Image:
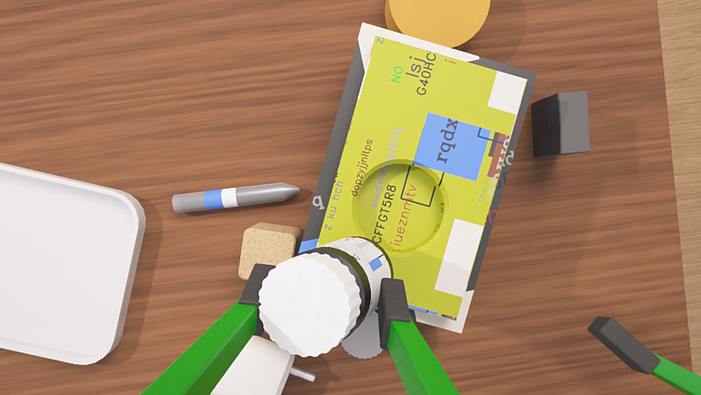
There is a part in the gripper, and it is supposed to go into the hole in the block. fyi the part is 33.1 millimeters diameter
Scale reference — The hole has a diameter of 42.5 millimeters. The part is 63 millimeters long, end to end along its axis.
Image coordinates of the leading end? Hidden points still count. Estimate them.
[357, 272]

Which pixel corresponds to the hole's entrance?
[400, 208]

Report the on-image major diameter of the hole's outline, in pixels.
90

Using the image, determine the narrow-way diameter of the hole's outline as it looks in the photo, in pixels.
89

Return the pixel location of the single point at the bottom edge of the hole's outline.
[400, 252]

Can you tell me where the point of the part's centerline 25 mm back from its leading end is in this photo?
[340, 283]

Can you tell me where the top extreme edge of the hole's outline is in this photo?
[400, 163]

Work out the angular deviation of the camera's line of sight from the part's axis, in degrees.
19

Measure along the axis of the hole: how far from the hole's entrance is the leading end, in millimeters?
Can't tell exactly when looking along the axis: probably 8 to 32 mm. A look from the side would settle it.

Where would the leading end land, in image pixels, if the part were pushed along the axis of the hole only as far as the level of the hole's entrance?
[356, 266]

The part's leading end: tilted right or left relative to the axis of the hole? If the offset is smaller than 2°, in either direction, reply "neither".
Right

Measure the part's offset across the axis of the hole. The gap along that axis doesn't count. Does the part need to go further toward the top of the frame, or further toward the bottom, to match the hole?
Further toward the top

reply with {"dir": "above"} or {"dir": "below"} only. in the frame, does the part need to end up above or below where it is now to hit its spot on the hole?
{"dir": "above"}

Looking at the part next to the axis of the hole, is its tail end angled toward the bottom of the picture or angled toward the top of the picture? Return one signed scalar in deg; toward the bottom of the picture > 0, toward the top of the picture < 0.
-1

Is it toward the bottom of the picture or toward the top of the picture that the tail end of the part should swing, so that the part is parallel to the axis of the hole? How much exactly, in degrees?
1° down
